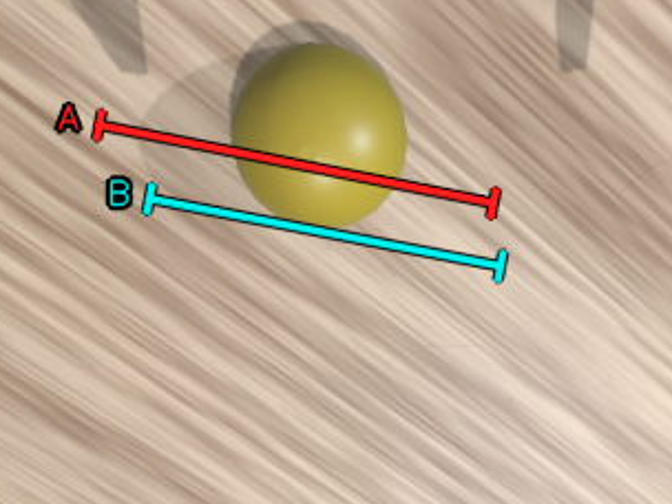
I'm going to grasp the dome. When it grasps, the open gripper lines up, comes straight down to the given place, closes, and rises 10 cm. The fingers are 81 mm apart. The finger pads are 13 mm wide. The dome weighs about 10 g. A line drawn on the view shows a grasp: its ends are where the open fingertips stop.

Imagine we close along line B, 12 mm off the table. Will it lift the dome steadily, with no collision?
No.
